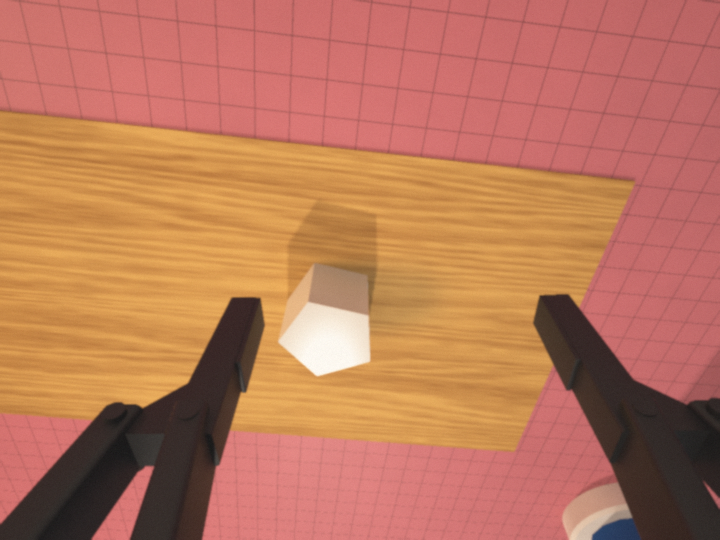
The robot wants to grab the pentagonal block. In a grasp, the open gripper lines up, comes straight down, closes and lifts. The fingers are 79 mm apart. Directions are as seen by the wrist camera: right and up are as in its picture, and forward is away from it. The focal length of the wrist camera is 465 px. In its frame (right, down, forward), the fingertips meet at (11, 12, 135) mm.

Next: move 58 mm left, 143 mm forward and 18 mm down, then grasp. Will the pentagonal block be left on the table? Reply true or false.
true

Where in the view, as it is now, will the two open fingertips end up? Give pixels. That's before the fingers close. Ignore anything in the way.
(215, 320) and (348, 319)

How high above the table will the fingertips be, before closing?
18 mm
